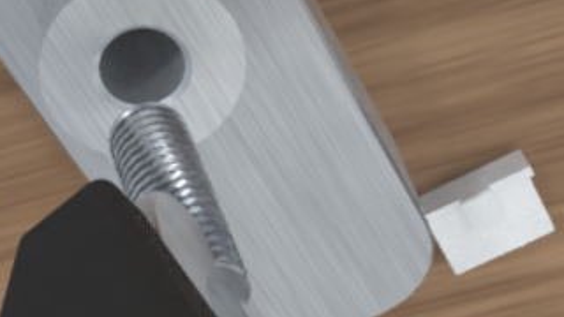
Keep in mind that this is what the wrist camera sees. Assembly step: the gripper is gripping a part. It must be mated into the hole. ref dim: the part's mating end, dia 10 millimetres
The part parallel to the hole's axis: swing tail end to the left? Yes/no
yes
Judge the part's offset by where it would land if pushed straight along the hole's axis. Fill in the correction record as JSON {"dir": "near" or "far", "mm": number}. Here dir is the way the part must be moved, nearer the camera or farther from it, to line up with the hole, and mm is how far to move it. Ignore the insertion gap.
{"dir": "near", "mm": 2.7}
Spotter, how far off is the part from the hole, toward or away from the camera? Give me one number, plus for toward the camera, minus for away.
-2.7 mm
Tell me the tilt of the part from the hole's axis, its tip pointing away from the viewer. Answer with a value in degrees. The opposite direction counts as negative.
-5
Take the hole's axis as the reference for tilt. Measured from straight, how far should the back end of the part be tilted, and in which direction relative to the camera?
5°, toward the camera
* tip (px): [147, 134]
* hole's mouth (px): [142, 70]
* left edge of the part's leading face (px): [108, 142]
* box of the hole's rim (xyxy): [99, 31, 185, 108]
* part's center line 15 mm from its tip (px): [174, 210]
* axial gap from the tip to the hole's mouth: 11.4 mm
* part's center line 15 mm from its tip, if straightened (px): [155, 203]
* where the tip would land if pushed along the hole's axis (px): [142, 89]
